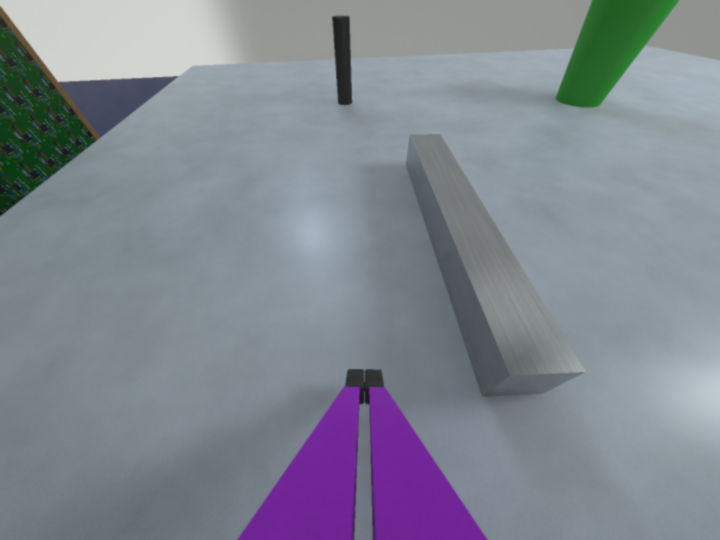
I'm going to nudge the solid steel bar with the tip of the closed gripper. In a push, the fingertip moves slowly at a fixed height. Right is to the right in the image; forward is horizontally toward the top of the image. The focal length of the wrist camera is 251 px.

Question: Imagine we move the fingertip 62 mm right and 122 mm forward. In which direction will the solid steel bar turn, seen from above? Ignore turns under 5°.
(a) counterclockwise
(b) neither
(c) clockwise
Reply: b

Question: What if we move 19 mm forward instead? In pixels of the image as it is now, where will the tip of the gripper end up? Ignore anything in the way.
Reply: (363, 339)

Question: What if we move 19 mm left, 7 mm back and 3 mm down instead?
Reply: (323, 395)

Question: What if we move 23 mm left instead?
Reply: (315, 376)

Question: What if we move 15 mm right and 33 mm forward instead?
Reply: (391, 316)
